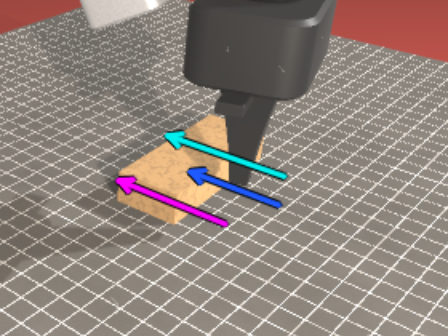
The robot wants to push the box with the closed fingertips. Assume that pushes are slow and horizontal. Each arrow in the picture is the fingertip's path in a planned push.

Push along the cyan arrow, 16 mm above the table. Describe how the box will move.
It slides, and turns counterclockwise by about 50° (seen from above).
